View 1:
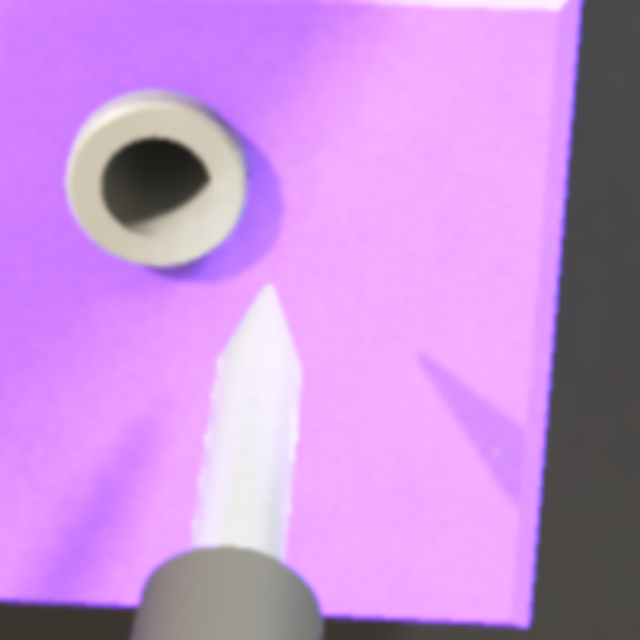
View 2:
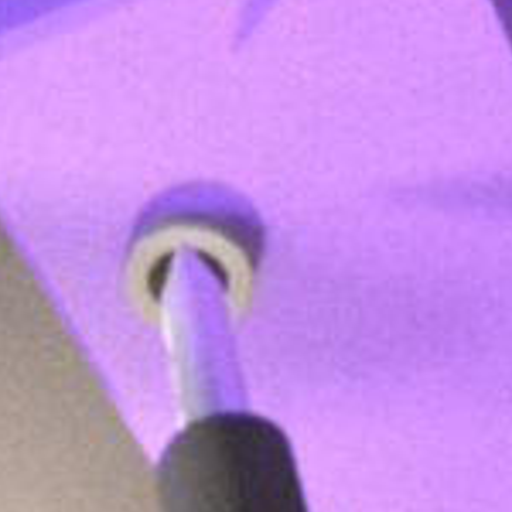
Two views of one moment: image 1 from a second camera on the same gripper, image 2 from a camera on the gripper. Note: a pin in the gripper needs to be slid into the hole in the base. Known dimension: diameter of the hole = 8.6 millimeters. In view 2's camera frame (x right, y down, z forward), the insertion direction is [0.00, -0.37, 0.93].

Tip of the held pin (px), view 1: (268, 290)
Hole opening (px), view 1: (156, 188)
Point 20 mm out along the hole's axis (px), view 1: (135, 319)
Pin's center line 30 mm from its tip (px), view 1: (230, 613)
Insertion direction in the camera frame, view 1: [0.07, -0.31, 0.95]
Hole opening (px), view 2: (188, 282)
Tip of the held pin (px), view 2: (182, 245)
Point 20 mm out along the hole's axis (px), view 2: (171, 419)
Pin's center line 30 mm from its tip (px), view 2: (225, 468)
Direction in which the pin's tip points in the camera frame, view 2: [-0.19, -0.35, 0.92]
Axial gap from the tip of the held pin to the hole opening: 7.4 mm
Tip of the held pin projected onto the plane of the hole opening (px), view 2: (188, 201)
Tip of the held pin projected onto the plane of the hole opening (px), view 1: (269, 243)

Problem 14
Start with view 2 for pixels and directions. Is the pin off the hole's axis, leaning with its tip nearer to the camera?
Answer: No

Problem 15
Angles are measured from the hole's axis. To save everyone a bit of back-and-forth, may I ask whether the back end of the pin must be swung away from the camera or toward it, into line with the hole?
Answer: Away

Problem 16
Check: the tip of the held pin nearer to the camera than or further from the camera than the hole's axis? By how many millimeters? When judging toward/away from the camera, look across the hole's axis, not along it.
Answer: Nearer, 9.7 mm

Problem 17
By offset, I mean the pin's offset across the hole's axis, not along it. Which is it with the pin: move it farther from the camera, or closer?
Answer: Move it farther from the camera, 9.7 mm.

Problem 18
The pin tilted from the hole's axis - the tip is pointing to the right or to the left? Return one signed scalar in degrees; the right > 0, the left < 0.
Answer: -10

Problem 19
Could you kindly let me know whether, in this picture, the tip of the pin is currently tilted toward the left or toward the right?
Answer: The tip is tilted toward the left.

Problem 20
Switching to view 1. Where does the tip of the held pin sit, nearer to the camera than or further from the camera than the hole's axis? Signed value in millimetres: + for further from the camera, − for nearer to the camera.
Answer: 3.8

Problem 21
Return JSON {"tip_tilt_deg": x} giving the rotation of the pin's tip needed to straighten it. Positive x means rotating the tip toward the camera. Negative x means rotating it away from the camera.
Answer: {"tip_tilt_deg": -10}

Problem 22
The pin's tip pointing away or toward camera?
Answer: toward

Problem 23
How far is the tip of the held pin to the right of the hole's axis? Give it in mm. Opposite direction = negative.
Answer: 9.0
